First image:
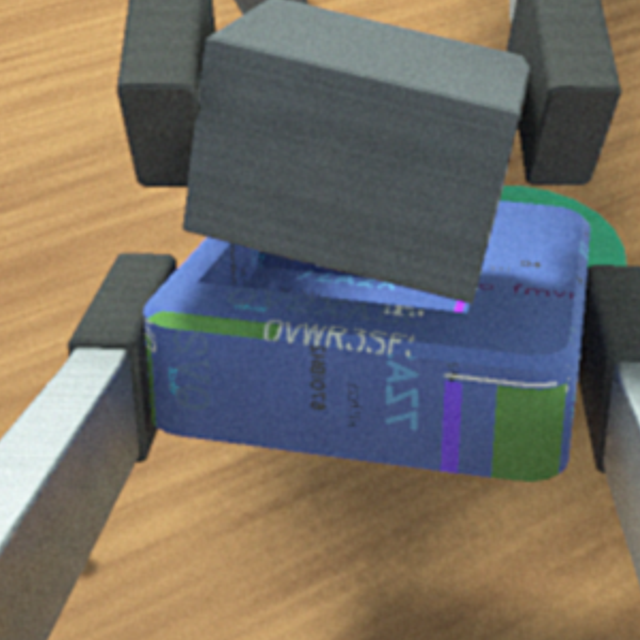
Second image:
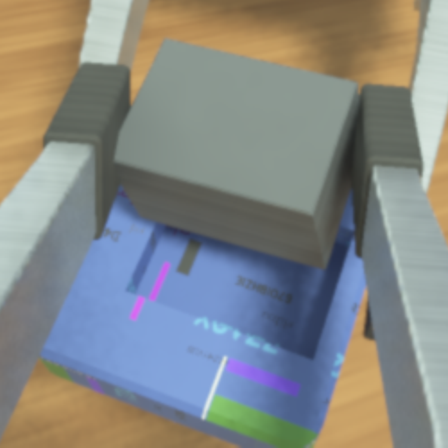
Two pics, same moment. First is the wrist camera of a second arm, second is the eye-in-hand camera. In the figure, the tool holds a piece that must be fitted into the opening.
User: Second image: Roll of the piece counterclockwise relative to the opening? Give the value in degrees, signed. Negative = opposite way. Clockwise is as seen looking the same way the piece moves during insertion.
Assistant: 1
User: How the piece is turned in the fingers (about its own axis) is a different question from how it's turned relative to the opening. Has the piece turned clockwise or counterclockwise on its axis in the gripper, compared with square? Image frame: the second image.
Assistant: clockwise
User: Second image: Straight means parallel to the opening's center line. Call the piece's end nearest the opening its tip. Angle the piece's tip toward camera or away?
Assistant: away
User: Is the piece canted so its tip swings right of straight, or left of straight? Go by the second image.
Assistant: Right
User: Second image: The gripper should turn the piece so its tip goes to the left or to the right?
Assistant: So the tip goes to the left.
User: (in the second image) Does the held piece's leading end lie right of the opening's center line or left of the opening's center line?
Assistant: right
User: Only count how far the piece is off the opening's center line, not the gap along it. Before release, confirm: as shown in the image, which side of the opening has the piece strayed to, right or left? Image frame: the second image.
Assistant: Right
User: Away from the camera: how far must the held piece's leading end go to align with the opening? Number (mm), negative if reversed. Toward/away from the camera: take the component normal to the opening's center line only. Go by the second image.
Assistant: -12.5
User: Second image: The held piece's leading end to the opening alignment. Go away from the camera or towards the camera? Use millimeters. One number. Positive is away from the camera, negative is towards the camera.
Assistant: -12.5
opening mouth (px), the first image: (352, 257)
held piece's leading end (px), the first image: (349, 228)
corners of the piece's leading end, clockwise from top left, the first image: (246, 164), (493, 226), (472, 306), (181, 232)
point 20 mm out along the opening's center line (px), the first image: (353, 134)
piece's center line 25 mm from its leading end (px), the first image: (381, 59)
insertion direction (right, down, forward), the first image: [-0.04, 0.93, 0.36]
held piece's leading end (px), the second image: (254, 182)
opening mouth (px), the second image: (243, 260)
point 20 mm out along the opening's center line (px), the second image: (243, 225)
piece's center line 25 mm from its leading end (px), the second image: (234, 123)
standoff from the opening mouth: 10.3 mm
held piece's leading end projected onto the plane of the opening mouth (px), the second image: (253, 201)
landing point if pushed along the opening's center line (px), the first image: (348, 294)
